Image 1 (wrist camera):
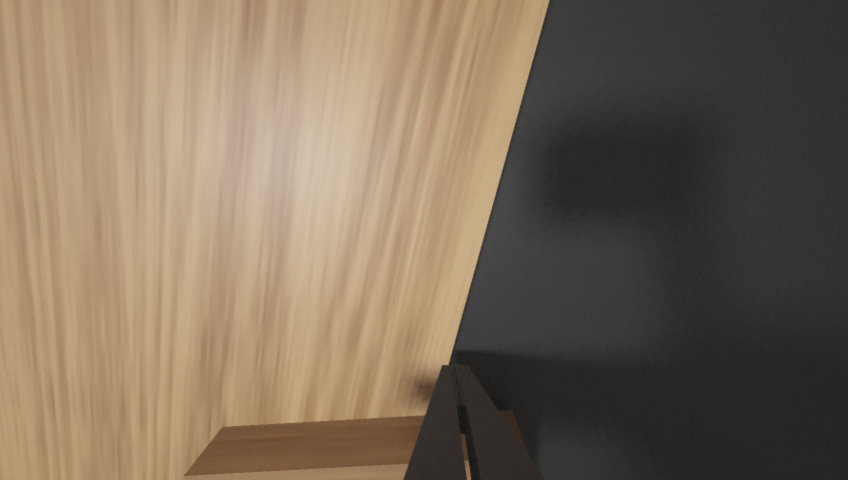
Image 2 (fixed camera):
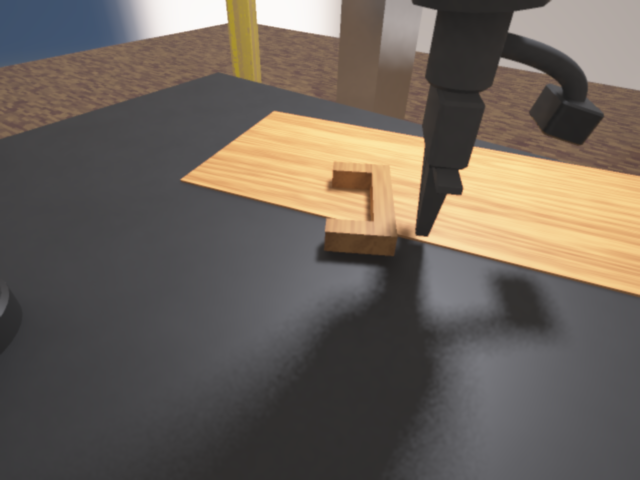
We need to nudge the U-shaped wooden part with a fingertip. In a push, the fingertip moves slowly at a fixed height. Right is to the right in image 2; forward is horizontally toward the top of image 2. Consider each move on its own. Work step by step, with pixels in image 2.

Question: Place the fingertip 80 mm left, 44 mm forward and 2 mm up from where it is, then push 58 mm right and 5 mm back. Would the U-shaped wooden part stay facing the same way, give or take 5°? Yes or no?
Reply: Center of mass: (369, 203)
Path: (327, 201) to (389, 206)
The line of the push goes through the center of mass.
That leaves almost no lever to turn it.
Answer: Yes

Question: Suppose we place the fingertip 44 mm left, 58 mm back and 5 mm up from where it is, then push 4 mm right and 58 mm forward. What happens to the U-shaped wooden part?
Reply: Center of mass: (369, 203)
Path: (378, 276) to (375, 228)
Looking along the push, its line passes 4 mm right of the center of mass.
That leaves almost no lever to turn it.
Answer: It slides along with almost no turn.

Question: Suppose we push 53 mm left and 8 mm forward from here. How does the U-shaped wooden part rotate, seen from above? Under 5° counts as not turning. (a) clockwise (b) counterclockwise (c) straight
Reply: Center of mass: (369, 203)
Path: (421, 233) to (357, 226)
Looking along the push, its line passes 34 mm left of the center of mass.
Pushing on the left turns it clockwise.
Answer: a

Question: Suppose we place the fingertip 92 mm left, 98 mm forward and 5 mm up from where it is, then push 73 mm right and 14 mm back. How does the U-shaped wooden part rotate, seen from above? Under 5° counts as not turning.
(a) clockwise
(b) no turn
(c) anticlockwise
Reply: Center of mass: (369, 203)
Path: (314, 169) to (385, 178)
Looking along the push, its line passes 47 mm left of the center of mass.
Pushing on the left turns it clockwise.
Answer: a

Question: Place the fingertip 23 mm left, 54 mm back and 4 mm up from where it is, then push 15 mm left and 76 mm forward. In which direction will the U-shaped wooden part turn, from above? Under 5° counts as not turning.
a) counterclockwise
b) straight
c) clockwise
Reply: Center of mass: (369, 203)
Path: (405, 274) to (374, 214)
Looking along the push, its line passes 1 mm left of the center of mass.
That leaves almost no lever to turn it.
Answer: b
